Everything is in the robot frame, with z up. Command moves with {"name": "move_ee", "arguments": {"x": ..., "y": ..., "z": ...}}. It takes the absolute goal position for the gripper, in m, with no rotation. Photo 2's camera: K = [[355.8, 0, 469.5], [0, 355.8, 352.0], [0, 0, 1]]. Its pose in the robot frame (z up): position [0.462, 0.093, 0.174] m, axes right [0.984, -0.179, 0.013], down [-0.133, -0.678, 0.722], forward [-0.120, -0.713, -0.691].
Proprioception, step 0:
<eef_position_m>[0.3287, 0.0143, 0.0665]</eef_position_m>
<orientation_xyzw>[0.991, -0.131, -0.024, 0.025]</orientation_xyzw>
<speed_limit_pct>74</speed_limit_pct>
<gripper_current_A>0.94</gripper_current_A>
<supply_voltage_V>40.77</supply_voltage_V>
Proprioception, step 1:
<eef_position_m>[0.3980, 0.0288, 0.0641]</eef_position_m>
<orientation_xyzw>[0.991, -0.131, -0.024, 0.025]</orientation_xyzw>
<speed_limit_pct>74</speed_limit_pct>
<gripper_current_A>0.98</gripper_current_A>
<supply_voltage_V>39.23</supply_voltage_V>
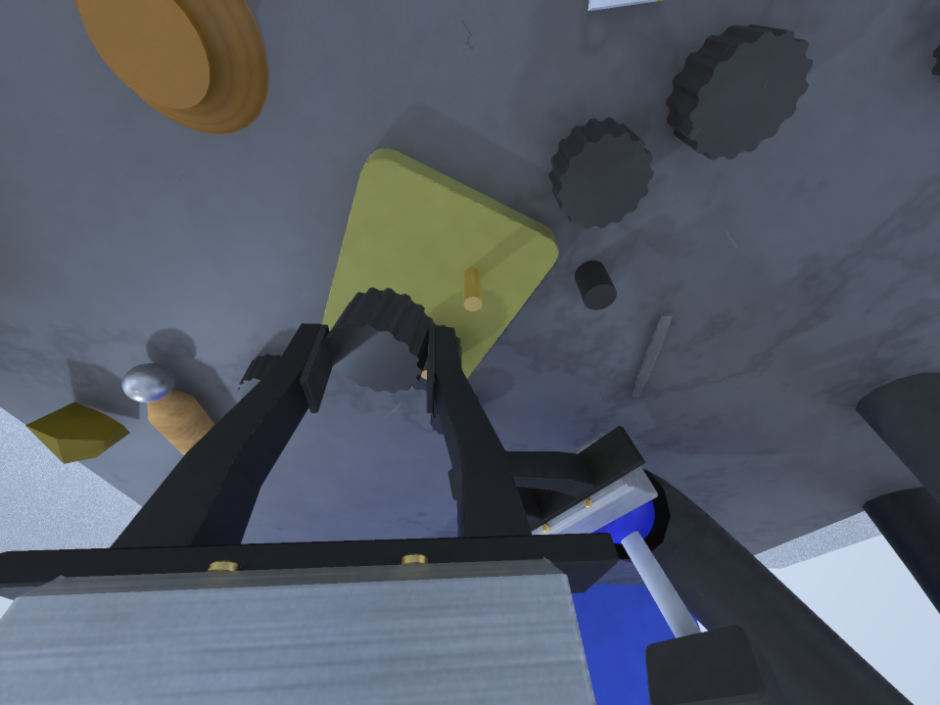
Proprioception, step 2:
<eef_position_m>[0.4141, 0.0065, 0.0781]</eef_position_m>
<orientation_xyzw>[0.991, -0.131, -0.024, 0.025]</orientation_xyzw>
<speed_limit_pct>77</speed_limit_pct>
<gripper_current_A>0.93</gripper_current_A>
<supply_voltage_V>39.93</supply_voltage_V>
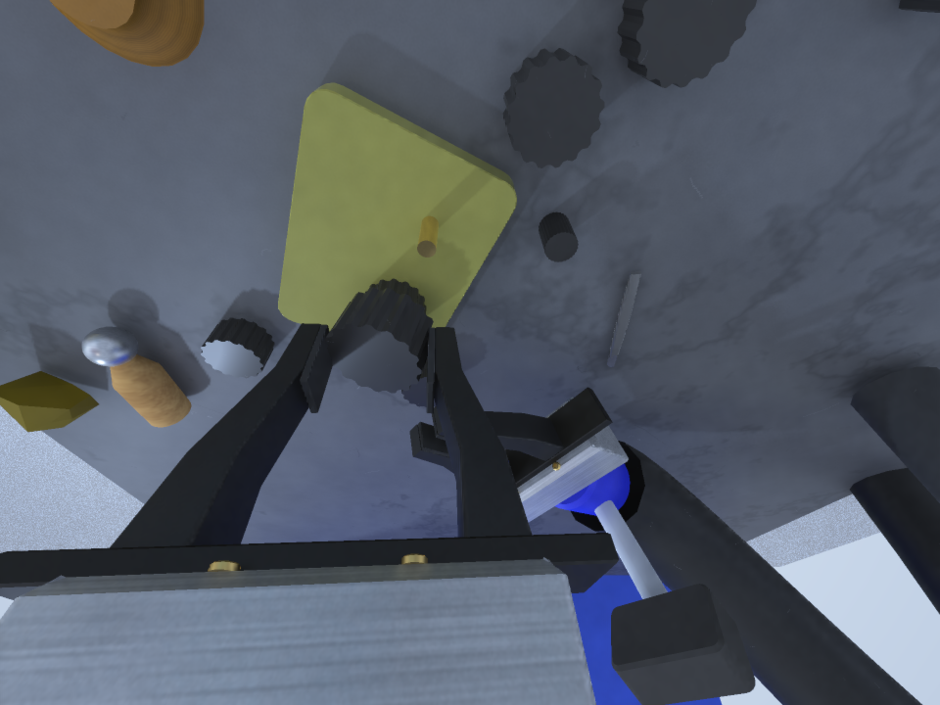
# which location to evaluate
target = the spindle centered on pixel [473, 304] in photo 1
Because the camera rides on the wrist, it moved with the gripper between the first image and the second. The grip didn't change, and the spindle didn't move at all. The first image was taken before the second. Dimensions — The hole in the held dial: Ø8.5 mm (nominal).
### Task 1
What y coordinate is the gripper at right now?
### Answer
0.0065 m

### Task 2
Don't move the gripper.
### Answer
{"name": "move_ee", "arguments": {"x": 0.4141, "y": 0.0065, "z": 0.0781}}

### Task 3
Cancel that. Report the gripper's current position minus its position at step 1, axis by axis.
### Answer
[0.0161, -0.0223, 0.0140]
